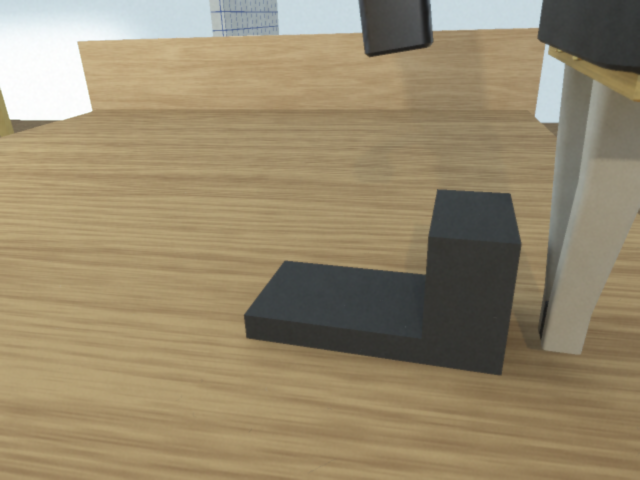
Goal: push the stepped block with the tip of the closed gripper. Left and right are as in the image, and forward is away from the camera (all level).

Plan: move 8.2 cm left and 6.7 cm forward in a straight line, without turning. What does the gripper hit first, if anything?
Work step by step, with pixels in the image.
Path of the gripper's tip: (558, 340) to (350, 269)
Height above the table: 1.3 cm to 1.3 cm
After 1.5 cm, a finger hits the stepped block at (513, 209).
Answer: The stepped block
